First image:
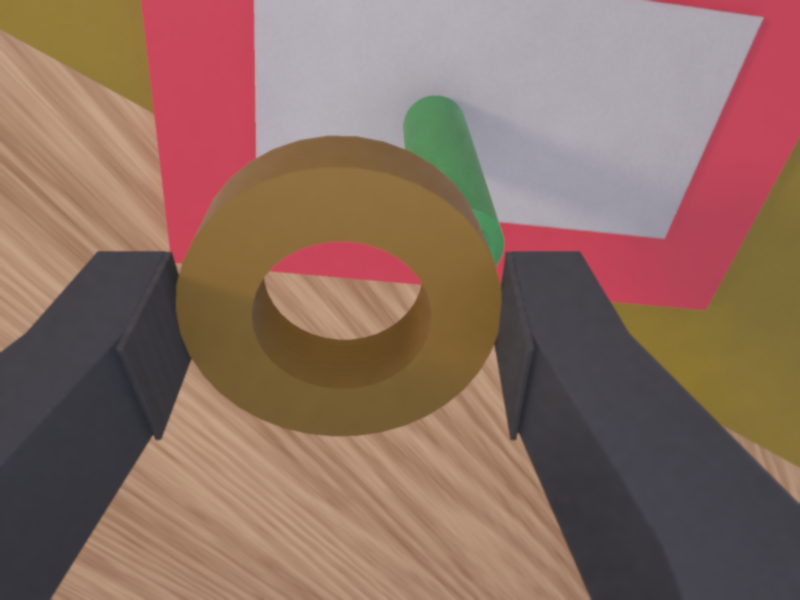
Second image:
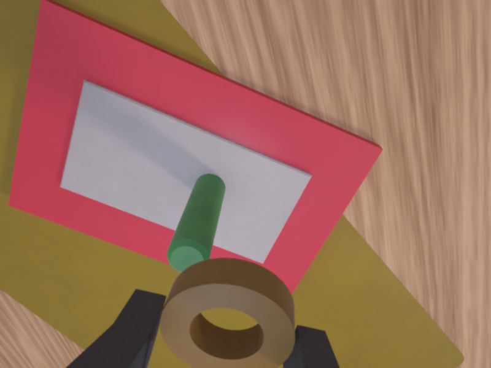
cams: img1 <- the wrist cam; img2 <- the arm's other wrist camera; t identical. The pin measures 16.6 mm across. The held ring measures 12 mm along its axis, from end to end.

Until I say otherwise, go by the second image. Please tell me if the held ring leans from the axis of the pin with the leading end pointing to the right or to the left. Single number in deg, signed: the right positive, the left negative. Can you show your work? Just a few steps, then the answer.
Leading end at [231, 306]
10 mm back along its center line: [227, 328]
If it were straight, that would be at [229, 327]
The difference has a component of 1.2 px to the left
At about 2.97 px/mm, that's 1.2 / 2.97 = 0.4 mm
Its back end leans asin(0.4 / 10) = 2° that way, so its leading end points to the right
Answer: 2
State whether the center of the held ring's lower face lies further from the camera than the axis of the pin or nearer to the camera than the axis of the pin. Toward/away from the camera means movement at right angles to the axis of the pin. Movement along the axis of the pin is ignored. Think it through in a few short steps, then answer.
The second image: leading end at [231, 306], pin at [187, 259]
The first image: leading end at [344, 275], pin at [460, 254]
Let g be the gap along the axis, d the offset away from the second image's camera, and s the offset to the right in the second image
s ≈ 19.7 mm
In the second image it looks 11.1 mm out along the axis: 0.63 g + 0.77 d - 0.08 s = 11.1
In the first image it looks -0.4 mm out along the axis: 0.55 g - 0.83 d - 0.13 s = -0.4
Solving: g = 12.9 mm, d = 5.9 mm
Answer: further
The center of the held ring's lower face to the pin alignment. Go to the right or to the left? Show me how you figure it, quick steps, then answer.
Leading end at [231, 306], pin at [187, 259]
Gap along the axis ≈ 13.0 mm
Pushed straight on, it lands at [234, 281]
Its miss has a component of 50.9 px to the right
Scale that way ≈ 2.59 px/mm
Offset = 50.9 / 2.59 = 19.7 mm
Answer: left
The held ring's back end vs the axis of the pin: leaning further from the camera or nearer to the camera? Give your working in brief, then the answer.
Leading end at [231, 306]
10 mm back along its center line: [227, 328]
If it were straight, that would be at [229, 327]
The difference has a component of 1.4 px further from the camera
At about 2.19 px/mm, that's 1.4 / 2.19 = 0.6 mm
Its back end leans asin(0.6 / 10) = 3° that way, so its leading end points nearer to the camera
Answer: further
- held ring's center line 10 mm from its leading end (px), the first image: [342, 311]
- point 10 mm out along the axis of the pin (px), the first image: [466, 286]
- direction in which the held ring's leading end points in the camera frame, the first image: [-0.07, -0.54, 0.84]
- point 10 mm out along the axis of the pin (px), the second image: [181, 277]
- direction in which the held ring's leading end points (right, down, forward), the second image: [0.10, -0.47, 0.88]
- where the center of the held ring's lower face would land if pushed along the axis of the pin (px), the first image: [347, 233]
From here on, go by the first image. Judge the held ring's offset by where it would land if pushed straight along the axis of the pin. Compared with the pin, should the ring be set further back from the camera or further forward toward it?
Further back
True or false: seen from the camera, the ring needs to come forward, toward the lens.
False
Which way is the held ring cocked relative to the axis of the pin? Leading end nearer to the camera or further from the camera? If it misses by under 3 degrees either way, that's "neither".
further
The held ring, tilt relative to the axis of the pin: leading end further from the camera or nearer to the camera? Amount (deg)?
4 degrees further
